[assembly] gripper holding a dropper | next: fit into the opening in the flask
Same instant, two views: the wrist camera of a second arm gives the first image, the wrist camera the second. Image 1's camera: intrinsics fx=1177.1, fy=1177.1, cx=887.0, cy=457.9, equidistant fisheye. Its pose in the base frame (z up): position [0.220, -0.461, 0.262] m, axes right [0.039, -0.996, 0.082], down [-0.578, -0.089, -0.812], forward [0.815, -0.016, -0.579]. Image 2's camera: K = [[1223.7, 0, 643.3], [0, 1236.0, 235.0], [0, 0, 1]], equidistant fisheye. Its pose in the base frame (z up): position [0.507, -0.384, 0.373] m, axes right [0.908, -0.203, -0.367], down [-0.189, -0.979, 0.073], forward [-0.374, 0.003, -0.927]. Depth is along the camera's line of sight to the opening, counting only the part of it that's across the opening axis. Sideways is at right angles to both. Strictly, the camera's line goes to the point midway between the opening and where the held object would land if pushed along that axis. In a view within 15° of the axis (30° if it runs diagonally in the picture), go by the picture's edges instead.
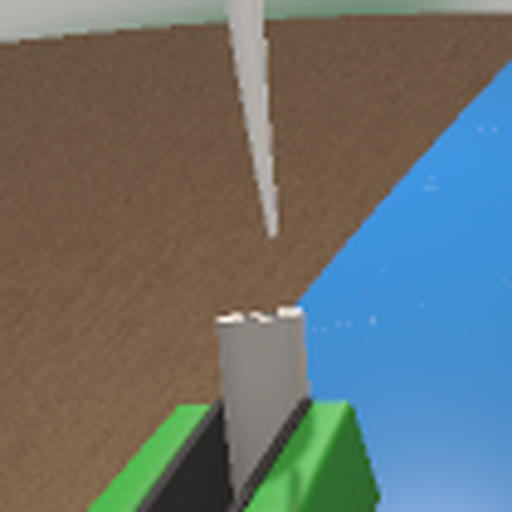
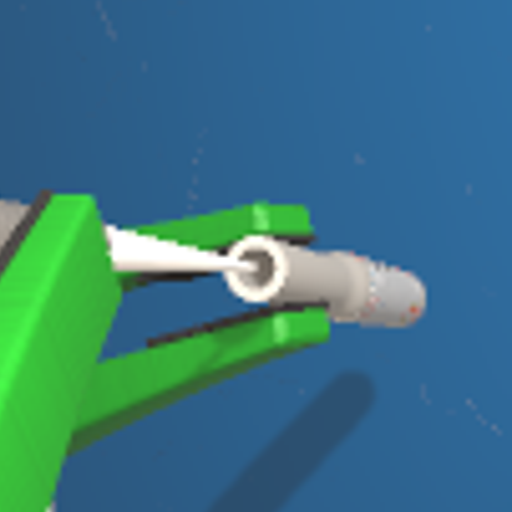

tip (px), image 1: (273, 234)
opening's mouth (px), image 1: (260, 315)
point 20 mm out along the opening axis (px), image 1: (253, 173)
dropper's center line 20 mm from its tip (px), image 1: (254, 96)
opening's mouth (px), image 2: (255, 268)
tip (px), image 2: (253, 267)
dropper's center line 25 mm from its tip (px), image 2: (182, 258)
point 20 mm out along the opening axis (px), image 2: (221, 260)
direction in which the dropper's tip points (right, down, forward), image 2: [0.19, 0.08, 0.98]
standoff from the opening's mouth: 11.2 mm
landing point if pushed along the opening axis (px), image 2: (271, 271)
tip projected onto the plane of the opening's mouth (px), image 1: (278, 312)
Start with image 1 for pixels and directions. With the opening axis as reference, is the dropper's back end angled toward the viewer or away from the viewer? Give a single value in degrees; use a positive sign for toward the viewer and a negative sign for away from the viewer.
8
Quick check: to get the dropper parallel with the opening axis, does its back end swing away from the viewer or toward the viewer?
away
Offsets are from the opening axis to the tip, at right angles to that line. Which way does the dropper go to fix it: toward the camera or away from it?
Toward the camera, 2.1 mm.
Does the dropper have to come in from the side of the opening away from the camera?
Yes
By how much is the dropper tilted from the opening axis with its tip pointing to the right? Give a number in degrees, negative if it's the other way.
7
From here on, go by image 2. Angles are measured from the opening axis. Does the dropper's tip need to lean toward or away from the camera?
It needs to lean away from the camera.
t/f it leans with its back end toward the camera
false
